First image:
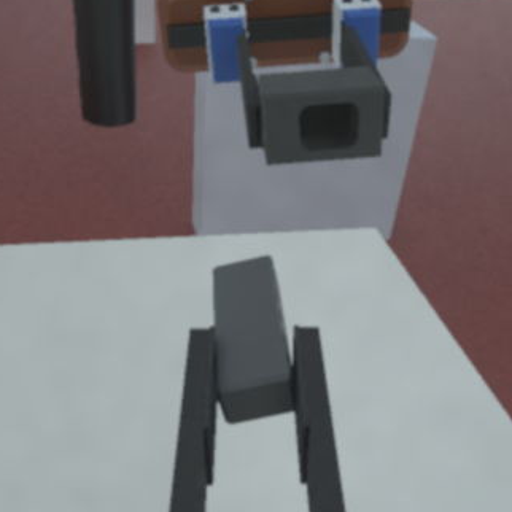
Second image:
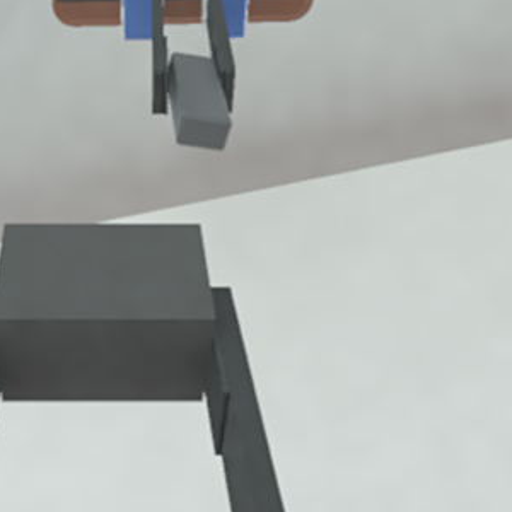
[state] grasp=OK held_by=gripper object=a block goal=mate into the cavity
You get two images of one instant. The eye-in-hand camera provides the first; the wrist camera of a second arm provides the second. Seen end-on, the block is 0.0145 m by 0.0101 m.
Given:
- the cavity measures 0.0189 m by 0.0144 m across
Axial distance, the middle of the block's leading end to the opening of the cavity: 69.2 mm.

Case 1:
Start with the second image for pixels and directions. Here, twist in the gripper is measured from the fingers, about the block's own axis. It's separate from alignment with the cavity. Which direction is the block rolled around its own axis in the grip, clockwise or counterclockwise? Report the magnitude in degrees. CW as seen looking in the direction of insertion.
Counterclockwise, 12°
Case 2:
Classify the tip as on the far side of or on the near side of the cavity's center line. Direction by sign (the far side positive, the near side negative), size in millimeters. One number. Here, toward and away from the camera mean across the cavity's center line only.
16.1
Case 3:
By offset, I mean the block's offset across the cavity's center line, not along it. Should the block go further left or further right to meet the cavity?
left
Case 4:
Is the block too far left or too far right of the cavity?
right
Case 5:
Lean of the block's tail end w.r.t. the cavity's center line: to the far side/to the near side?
Far side
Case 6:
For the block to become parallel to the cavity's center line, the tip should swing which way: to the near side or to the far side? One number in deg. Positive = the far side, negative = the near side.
2
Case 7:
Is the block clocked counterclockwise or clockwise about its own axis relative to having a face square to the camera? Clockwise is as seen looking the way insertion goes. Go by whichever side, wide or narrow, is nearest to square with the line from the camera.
Counterclockwise
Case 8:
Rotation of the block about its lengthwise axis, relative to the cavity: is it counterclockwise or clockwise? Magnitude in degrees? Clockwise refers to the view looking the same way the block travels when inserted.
Counterclockwise, 9°
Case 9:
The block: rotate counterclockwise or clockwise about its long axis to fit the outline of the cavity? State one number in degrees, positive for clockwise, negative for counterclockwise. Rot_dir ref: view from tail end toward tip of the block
9
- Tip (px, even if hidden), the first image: (245, 276)
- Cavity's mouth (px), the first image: (329, 127)
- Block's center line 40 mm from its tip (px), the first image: (256, 386)
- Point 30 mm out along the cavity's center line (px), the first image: (345, 160)
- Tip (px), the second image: (204, 134)
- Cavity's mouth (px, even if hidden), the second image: (95, 262)
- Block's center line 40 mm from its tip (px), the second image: (191, 74)
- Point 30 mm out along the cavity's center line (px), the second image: (96, 177)
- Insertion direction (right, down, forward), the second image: [0.00, 0.69, -0.73]
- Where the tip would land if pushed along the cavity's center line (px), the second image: (237, 304)
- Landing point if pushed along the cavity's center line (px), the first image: (235, 171)
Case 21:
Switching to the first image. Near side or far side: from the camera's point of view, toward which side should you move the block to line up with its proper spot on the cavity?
Near side
